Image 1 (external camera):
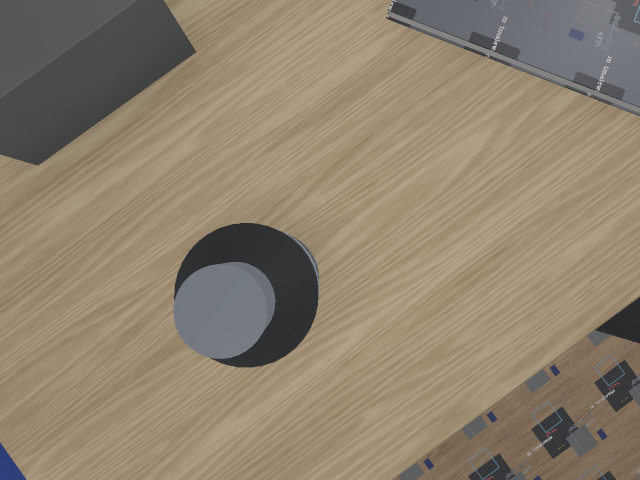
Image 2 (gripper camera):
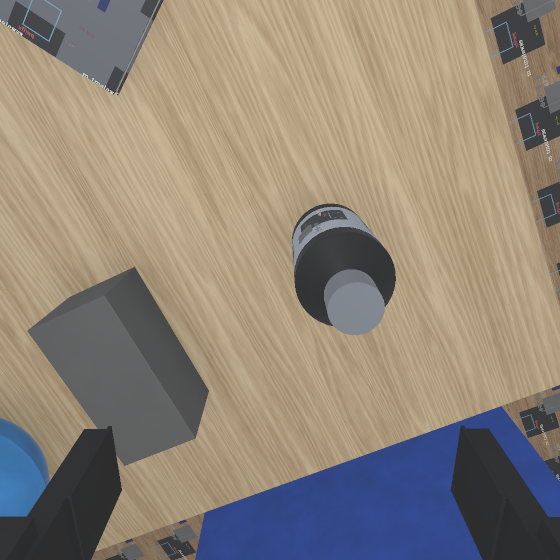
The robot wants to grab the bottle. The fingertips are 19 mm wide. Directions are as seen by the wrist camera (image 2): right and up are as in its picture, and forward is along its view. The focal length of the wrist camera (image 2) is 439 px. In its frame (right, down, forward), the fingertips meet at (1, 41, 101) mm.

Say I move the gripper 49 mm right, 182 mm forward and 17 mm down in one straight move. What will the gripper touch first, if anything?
Nothing
